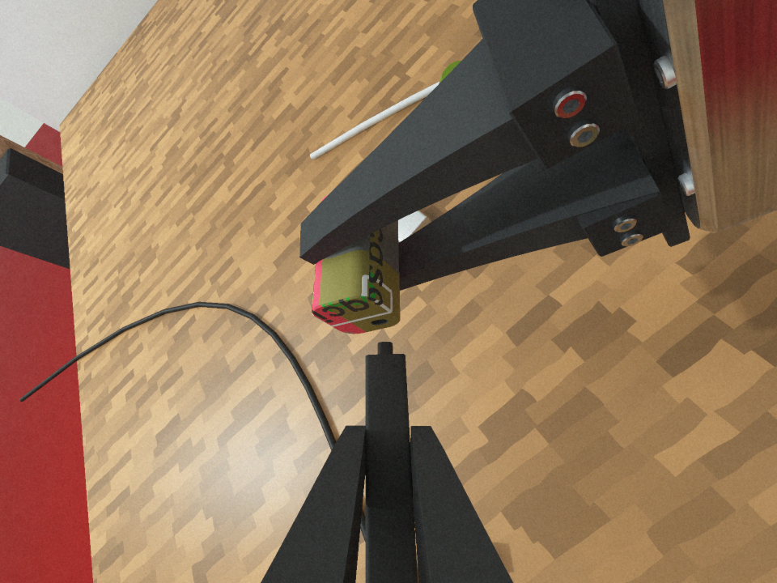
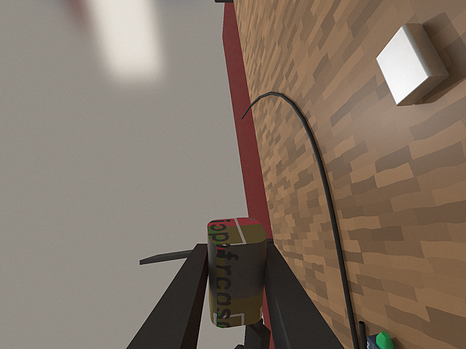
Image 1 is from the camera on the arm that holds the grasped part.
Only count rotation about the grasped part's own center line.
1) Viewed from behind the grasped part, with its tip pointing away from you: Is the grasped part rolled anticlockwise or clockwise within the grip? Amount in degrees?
0.1° anticlockwise
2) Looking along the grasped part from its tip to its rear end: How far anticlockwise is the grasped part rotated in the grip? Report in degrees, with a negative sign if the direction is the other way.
-0.1
